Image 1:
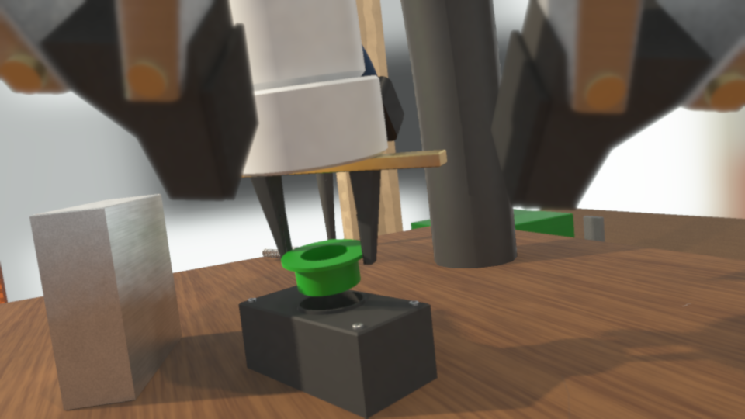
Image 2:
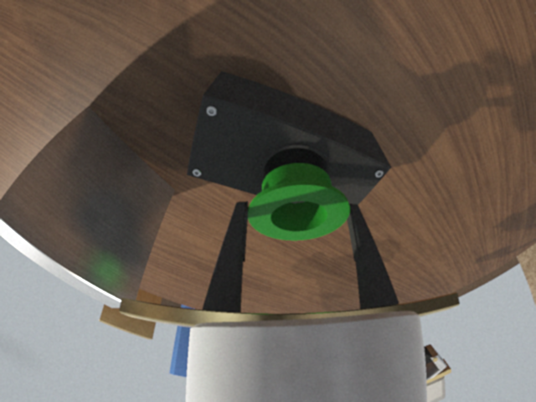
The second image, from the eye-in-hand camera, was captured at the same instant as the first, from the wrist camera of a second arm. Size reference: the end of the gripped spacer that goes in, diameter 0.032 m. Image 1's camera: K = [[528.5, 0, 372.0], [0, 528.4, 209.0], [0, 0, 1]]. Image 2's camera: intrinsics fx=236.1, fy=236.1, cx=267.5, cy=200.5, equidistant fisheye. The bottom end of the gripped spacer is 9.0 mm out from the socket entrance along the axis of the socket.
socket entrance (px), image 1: x=331, y=300
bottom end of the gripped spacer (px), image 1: x=329, y=282
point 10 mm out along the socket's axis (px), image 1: x=329, y=281
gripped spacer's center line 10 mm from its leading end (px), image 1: x=326, y=264
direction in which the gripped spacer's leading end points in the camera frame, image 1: [0.13, 0.96, 0.23]
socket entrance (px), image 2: x=296, y=175
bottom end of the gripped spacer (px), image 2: x=296, y=187
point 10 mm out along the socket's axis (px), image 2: x=297, y=189
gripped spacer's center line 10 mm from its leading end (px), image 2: x=298, y=205
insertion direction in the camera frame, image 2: [0.04, -0.73, 0.68]
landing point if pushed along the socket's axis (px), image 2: x=295, y=175
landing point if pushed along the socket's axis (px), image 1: x=331, y=300

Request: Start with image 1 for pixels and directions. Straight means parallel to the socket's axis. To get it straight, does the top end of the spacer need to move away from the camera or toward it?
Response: Away

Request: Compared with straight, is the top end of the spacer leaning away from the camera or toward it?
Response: Toward

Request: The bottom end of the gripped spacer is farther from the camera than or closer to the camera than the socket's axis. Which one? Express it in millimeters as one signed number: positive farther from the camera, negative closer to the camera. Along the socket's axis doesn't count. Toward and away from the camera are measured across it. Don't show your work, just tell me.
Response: 0.1

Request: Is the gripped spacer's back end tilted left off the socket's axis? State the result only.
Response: yes

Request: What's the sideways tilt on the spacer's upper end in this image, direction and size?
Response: Left, 2°

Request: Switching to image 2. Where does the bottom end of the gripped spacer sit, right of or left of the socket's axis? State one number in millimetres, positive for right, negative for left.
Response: -0.1

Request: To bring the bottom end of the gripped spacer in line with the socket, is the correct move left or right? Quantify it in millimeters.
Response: 0.1 mm right
